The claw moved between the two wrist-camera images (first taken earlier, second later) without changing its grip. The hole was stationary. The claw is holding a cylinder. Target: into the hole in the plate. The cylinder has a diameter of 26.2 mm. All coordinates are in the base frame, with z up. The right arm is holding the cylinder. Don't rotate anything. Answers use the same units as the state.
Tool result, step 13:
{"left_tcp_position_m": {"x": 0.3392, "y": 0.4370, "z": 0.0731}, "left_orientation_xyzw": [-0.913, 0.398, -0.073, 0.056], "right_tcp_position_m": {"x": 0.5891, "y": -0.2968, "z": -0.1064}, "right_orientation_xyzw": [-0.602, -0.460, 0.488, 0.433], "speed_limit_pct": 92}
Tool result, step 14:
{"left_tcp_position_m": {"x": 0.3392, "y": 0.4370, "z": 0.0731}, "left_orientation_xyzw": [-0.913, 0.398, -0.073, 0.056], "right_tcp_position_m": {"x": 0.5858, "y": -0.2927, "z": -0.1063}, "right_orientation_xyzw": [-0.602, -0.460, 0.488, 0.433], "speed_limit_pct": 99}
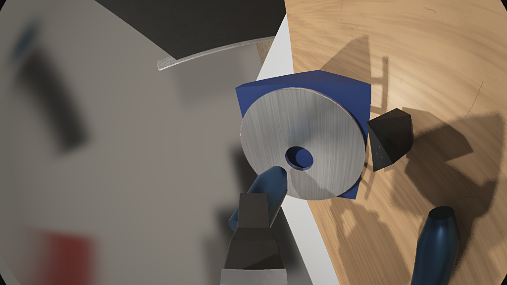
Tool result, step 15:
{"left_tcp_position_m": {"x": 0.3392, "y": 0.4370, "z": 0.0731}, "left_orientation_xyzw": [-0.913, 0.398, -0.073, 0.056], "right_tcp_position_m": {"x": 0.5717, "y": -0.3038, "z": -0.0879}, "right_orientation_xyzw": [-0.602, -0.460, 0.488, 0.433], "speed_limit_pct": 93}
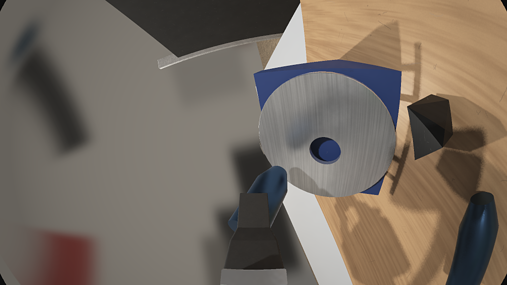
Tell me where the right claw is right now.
{"x": 0.5717, "y": -0.3038, "z": -0.0879}

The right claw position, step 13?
{"x": 0.5891, "y": -0.2968, "z": -0.1064}

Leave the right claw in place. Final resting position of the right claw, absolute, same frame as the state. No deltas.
{"x": 0.5717, "y": -0.3038, "z": -0.0879}
